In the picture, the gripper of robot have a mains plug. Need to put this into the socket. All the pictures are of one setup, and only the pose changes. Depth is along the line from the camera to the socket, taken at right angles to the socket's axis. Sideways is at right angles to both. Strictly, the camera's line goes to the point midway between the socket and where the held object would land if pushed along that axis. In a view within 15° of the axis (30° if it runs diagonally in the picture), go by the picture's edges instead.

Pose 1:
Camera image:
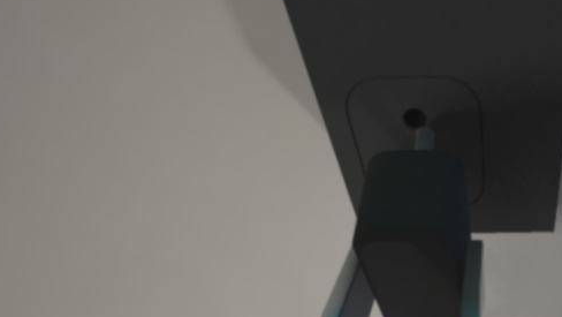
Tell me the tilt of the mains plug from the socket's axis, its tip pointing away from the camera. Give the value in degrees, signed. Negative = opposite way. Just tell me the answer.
-4.8
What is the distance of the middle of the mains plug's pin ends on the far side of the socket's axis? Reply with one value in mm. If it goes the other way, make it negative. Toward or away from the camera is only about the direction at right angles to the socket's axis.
+0.2
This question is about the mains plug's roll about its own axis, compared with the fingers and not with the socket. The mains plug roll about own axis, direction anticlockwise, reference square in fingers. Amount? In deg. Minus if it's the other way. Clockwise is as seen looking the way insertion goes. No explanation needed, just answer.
0.0

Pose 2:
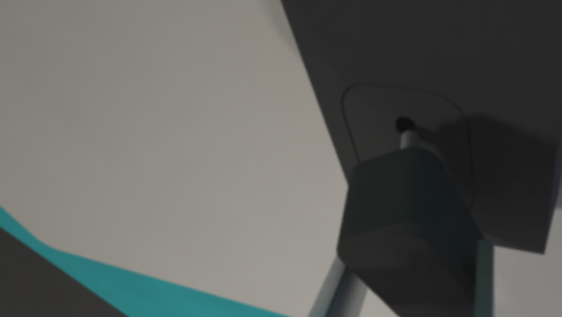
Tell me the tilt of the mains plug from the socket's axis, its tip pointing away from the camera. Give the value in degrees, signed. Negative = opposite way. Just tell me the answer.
+7.4
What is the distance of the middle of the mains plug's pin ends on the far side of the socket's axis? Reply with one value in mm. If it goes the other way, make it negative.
-2.1
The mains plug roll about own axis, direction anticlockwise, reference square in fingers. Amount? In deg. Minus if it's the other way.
+17.7

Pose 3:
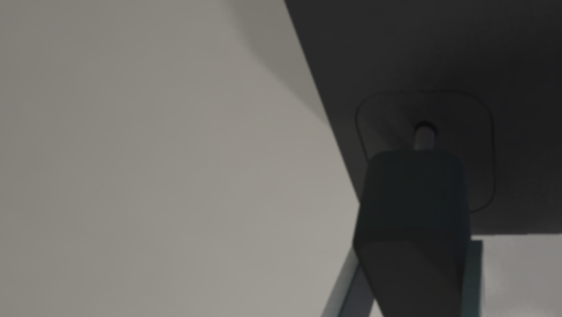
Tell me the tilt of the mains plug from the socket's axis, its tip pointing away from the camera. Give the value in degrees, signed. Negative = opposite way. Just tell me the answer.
0.0
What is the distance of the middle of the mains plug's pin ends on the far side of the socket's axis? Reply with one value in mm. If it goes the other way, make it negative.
0.0
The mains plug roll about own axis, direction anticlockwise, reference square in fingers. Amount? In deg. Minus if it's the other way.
0.0
